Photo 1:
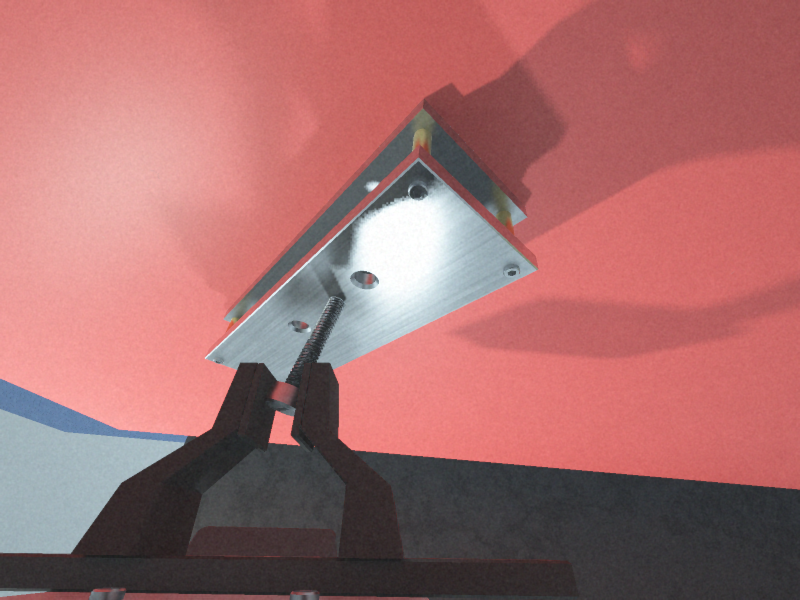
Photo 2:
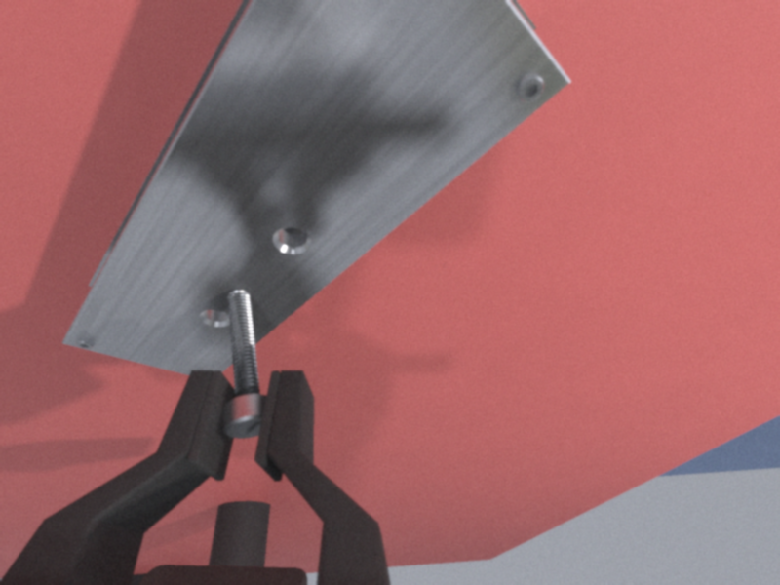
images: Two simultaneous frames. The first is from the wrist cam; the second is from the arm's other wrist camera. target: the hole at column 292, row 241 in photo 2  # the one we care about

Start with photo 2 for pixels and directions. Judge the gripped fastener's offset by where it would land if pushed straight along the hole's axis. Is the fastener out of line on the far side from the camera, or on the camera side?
On the far side from the camera, 25.2 mm.
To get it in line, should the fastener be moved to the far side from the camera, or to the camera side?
To the camera side, 25.2 mm.
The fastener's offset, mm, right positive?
-11.2 mm
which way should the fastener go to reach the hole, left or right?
right
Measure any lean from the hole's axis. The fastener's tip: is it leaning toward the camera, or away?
away
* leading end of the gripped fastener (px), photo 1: [337, 301]
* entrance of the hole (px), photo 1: [299, 327]
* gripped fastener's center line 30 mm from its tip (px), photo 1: [297, 379]
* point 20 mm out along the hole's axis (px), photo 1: [285, 373]
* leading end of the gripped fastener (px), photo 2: [238, 296]
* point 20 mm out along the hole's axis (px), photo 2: [285, 307]
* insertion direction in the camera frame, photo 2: [-0.06, -0.80, 0.60]
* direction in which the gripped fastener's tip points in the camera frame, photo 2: [-0.28, -0.76, 0.58]
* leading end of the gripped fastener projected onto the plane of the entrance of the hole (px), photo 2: [239, 294]
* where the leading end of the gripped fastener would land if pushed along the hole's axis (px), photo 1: [338, 299]
